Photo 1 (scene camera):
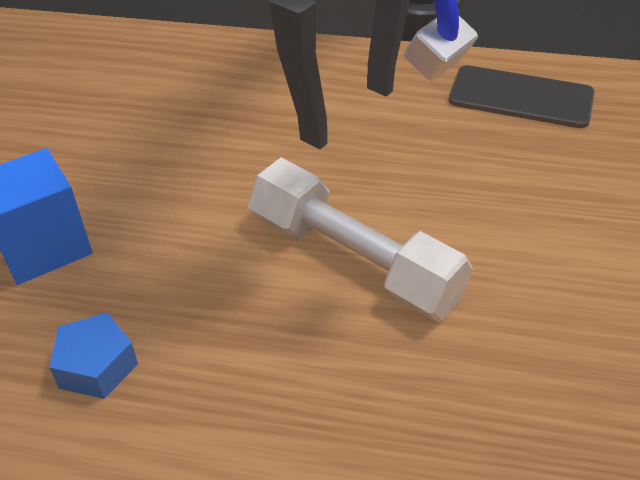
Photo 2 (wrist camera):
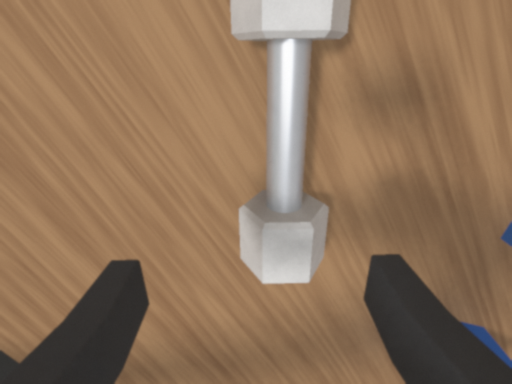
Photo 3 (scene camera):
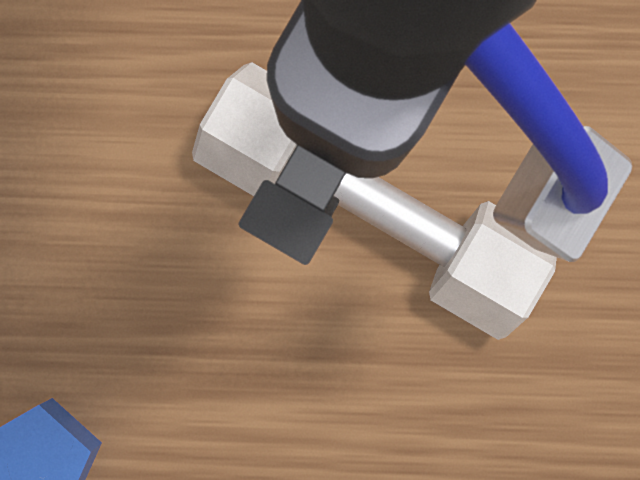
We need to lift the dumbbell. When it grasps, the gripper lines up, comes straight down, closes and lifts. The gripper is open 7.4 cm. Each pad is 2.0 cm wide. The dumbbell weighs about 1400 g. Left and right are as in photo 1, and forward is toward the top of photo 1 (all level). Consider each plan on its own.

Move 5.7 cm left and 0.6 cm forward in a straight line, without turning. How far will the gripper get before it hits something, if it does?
All the way

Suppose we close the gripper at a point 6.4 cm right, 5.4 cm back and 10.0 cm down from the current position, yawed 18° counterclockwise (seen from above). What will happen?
A finger hits the dumbbell on the way in.
